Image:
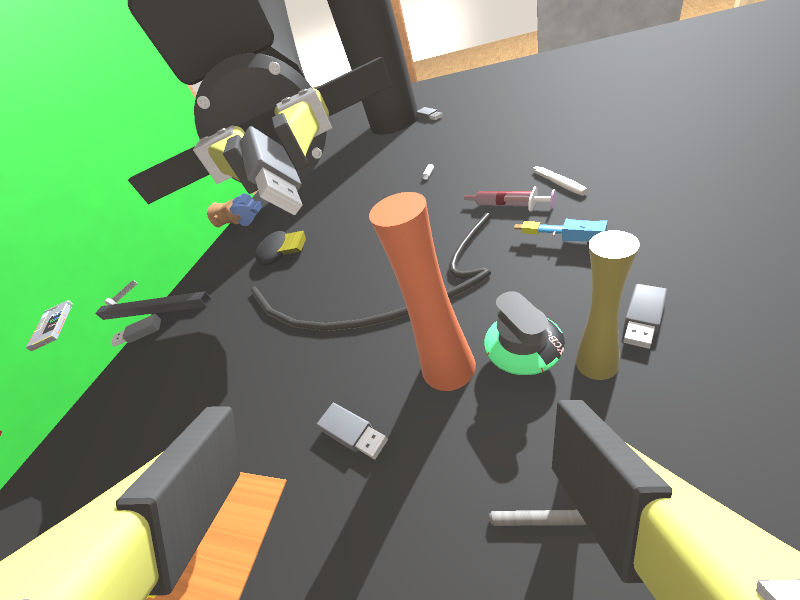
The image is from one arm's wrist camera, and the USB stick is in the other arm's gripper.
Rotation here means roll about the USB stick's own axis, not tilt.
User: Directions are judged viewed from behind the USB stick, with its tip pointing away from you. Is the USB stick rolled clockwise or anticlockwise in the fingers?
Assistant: clockwise
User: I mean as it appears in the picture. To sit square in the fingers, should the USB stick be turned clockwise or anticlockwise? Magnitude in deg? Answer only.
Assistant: clockwise, 29°
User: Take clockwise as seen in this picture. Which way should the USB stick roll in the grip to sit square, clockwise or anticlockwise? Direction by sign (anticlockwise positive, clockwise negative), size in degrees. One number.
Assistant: -29
